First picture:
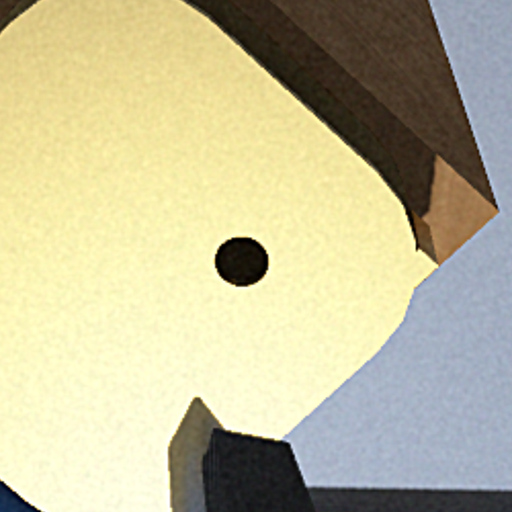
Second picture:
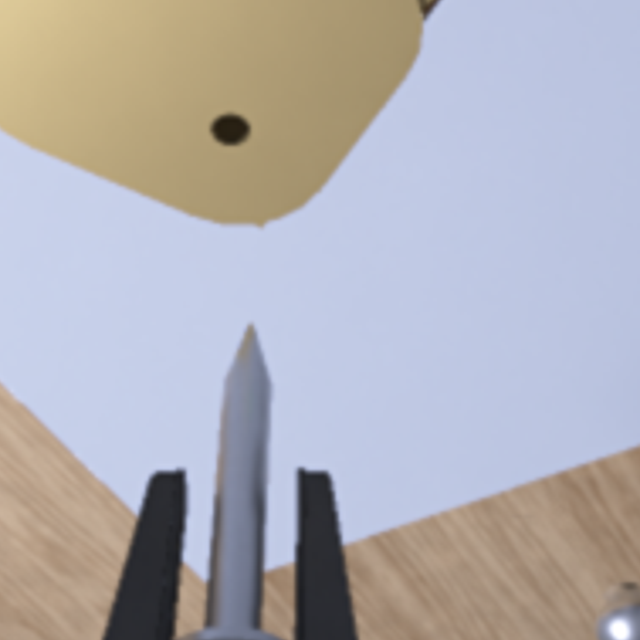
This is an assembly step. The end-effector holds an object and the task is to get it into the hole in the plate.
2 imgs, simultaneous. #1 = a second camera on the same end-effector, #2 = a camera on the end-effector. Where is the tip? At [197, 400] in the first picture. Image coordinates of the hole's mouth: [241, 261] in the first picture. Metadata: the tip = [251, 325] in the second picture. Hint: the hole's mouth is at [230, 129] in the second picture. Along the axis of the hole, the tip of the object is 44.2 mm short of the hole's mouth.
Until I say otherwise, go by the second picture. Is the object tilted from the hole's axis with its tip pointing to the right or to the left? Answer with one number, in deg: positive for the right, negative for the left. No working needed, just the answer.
-0.4

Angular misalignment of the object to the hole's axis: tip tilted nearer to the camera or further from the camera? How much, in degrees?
5.7° nearer

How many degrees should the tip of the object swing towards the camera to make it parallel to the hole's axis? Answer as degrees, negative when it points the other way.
-5.7

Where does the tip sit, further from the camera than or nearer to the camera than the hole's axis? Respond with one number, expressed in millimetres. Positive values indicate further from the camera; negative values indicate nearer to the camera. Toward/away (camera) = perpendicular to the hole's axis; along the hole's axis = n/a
-4.7

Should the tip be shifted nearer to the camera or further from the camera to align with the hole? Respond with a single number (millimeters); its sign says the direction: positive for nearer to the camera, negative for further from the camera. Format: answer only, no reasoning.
-4.7

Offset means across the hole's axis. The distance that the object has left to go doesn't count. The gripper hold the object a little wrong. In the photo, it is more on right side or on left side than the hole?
Right side

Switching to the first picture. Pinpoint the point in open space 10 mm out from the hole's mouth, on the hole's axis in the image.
[239, 299]

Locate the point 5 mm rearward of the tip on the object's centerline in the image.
[199, 431]

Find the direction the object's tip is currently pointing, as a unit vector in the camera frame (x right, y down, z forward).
[0.00, -0.32, 0.95]

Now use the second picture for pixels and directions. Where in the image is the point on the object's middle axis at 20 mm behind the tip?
[241, 478]

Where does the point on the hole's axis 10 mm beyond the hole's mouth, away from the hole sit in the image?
[226, 171]

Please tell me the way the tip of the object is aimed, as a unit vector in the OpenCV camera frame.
[-0.01, -0.63, 0.78]

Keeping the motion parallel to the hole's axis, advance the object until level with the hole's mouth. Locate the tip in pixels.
[265, 107]

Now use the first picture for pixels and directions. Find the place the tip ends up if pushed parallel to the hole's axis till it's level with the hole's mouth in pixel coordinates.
[216, 209]

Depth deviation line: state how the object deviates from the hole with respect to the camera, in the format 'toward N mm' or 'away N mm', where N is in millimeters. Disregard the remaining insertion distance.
toward 6.0 mm

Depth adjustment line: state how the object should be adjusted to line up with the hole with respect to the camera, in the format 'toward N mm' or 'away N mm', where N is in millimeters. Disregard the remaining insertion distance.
away 6.0 mm

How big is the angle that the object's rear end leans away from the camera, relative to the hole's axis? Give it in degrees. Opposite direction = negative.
1.1
